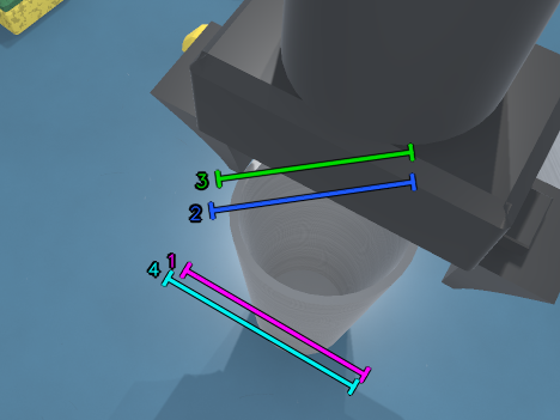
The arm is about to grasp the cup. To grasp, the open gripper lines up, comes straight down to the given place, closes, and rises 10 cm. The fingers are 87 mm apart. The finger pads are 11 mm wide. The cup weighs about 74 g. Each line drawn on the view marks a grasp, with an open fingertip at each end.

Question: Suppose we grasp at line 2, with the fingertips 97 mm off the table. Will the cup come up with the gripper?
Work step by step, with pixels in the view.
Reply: Open fingertips: [211, 210] and [413, 182]
Way in: clear.
The fingers overlap it by 14 mm from their tips.
Width at the pads: 71 mm
Once gripped, the pads press on it about 10° from head-on.
Weight: about 74 g
Center of mass: [311, 272], 17 mm horizontally from the middle of where it's gripped
The pads can hold that.
Answer: Yes
